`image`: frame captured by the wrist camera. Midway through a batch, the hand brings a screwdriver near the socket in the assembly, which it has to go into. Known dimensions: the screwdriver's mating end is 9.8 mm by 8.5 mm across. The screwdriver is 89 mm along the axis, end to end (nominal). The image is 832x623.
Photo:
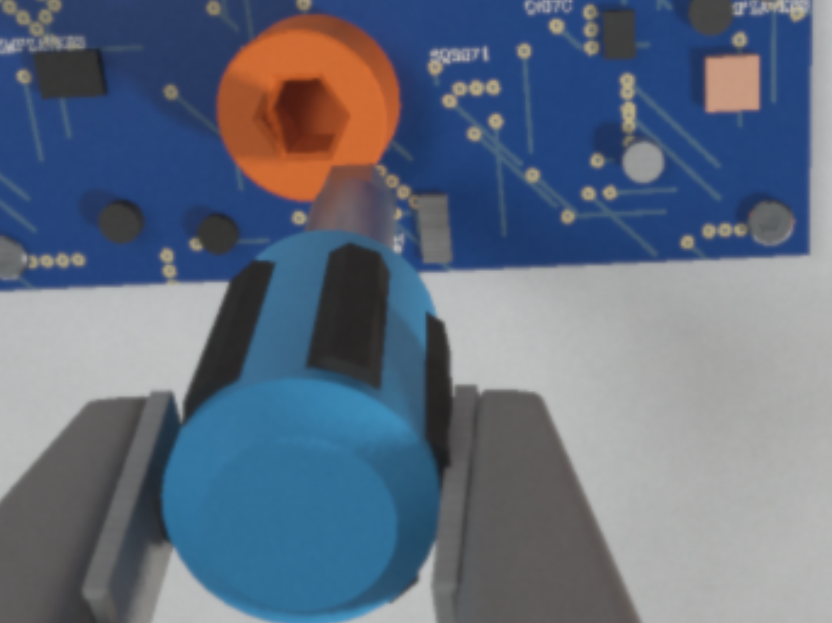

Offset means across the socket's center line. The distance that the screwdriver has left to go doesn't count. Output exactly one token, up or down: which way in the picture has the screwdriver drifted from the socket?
down
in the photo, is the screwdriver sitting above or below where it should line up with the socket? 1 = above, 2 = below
2
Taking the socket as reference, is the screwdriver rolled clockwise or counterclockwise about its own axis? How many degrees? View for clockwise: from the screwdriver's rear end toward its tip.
clockwise, 1°
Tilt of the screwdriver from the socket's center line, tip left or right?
left
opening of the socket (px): (301, 117)
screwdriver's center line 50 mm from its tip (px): (332, 336)
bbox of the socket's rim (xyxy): [261, 79, 341, 155]
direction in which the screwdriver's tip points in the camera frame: [-0.09, -0.44, 0.89]
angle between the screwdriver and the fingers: 18°
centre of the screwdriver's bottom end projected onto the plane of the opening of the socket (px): (370, 175)
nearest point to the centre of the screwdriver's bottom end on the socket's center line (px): (283, 138)
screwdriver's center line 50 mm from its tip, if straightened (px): (271, 339)
